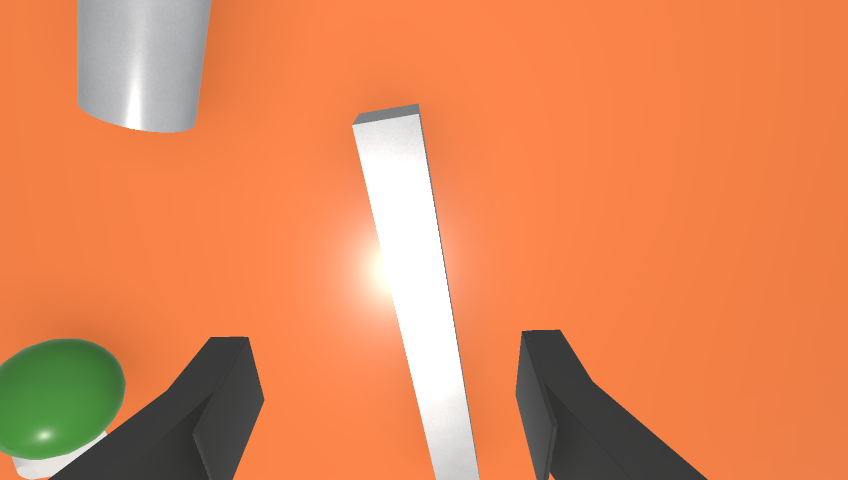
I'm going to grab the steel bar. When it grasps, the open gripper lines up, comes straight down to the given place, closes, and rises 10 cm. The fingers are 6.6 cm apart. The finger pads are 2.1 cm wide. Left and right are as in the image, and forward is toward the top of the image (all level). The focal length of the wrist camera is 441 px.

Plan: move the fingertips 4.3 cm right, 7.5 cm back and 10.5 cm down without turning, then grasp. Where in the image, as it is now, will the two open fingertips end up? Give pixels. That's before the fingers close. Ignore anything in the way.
[423, 333] and [545, 331]

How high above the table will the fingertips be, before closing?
1.2 cm

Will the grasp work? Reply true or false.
false

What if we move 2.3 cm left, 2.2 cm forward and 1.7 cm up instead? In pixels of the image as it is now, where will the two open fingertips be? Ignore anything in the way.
[94, 347] and [430, 340]

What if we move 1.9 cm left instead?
[181, 369] and [442, 364]

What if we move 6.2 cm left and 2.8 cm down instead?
[84, 305] and [298, 300]
